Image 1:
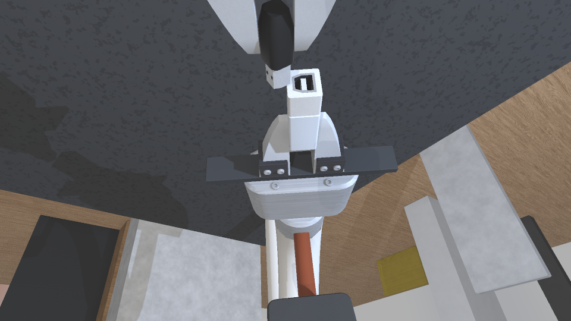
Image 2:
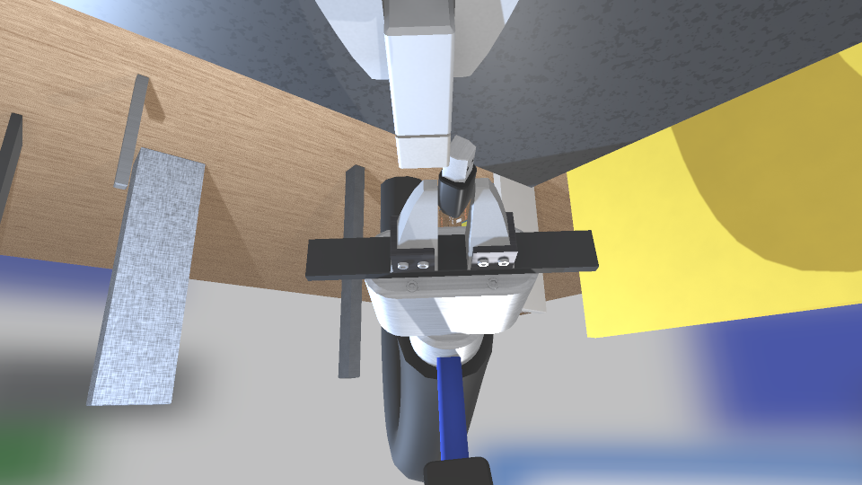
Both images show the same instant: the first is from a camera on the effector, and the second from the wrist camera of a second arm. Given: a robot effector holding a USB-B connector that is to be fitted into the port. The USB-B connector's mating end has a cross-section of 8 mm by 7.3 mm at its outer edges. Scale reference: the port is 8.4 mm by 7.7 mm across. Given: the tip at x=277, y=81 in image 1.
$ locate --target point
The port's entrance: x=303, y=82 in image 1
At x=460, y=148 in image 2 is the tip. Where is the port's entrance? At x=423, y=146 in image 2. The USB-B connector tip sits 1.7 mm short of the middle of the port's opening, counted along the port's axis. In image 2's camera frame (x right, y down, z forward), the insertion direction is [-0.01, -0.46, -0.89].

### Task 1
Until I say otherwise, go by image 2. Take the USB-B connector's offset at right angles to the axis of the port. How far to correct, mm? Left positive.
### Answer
10.9 mm
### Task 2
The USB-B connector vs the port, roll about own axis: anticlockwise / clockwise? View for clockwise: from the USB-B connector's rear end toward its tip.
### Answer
anticlockwise
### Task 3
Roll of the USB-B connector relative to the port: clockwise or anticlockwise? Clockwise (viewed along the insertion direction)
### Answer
anticlockwise
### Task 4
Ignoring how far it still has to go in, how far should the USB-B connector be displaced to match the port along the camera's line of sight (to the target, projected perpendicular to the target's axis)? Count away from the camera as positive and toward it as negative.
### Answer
-1.0 mm
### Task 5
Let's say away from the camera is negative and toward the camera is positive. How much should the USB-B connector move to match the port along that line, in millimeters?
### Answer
+1.0 mm
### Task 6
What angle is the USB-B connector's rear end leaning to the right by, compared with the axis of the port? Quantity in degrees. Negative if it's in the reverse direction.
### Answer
-2
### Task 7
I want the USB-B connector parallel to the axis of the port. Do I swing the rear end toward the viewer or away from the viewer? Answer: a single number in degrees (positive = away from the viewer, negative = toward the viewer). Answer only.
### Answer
-1
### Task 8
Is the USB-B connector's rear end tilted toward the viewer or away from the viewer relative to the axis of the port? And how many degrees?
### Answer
away, 1 degree
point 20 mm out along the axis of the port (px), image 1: x=305, y=45
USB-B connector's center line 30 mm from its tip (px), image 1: x=275, y=18
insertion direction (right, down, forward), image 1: [0.03, 0.46, 0.89]
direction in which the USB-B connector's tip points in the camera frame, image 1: [0.00, 0.49, 0.87]
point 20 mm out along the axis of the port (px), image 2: x=424, y=185
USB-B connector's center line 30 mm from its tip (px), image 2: x=454, y=201
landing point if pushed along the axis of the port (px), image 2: x=461, y=144
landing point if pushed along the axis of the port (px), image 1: x=277, y=84
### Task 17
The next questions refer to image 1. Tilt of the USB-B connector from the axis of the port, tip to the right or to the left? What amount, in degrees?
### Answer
left, 2 degrees
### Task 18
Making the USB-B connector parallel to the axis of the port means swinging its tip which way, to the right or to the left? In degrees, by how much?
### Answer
right, 2 degrees
